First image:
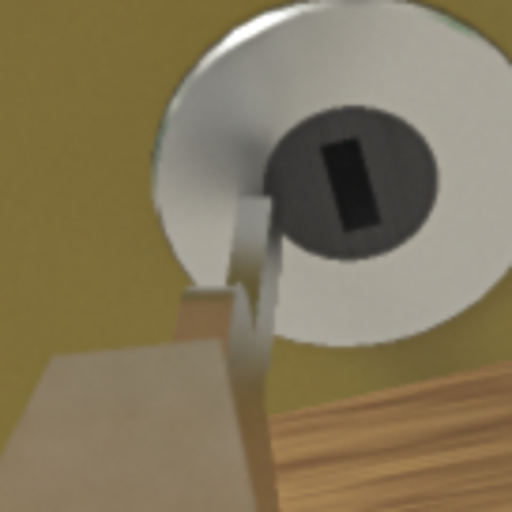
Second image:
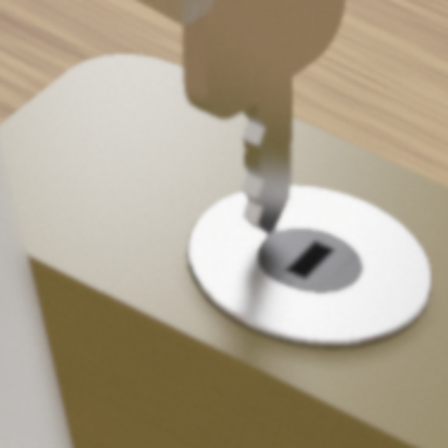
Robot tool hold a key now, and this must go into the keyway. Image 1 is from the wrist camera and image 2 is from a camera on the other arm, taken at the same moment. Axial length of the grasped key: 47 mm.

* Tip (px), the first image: [264, 213]
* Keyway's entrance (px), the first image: [351, 185]
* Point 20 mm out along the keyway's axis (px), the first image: [367, 337]
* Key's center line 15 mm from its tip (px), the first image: [247, 342]
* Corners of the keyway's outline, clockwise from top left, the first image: [319, 145], [358, 136], [382, 223], [344, 232]
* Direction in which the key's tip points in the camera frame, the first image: [0.06, -0.75, 0.66]
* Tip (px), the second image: [264, 227]
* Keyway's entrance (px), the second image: [310, 260]
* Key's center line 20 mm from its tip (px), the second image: [265, 92]
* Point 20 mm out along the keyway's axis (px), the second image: [337, 127]
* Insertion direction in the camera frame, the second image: [-0.09, 0.80, 0.59]
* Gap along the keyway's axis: 0.14 cm
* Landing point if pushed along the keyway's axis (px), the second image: [263, 236]
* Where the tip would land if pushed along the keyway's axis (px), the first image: [263, 203]
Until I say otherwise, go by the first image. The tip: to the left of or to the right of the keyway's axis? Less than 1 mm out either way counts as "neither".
Left
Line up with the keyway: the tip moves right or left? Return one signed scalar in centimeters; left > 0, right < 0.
-0.67
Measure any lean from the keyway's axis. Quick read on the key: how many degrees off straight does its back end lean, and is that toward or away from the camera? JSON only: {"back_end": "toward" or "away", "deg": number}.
{"back_end": "away", "deg": 5}
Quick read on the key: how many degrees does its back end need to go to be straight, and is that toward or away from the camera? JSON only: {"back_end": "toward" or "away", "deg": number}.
{"back_end": "toward", "deg": 5}
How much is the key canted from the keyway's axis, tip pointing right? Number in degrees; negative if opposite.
7
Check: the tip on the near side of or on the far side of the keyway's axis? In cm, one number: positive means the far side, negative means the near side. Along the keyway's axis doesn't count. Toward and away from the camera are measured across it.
0.10
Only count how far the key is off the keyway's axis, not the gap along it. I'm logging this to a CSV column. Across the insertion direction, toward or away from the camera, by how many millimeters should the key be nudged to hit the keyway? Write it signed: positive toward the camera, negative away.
1.0
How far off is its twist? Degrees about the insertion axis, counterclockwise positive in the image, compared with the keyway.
-9
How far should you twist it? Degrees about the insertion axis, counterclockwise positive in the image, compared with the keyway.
+9
